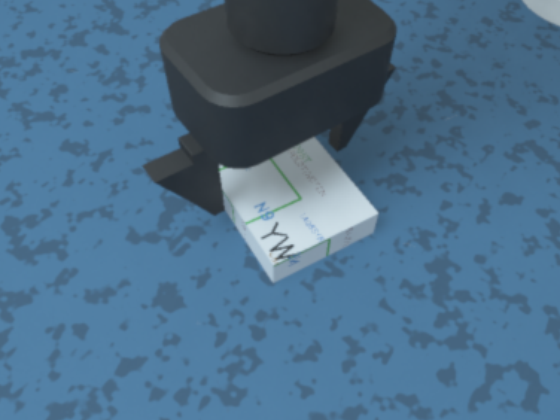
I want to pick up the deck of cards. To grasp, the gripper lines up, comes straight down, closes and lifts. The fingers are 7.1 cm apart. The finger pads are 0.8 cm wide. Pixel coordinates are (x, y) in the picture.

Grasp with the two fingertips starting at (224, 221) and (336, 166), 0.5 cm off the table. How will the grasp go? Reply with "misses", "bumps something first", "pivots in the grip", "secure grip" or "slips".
secure grip
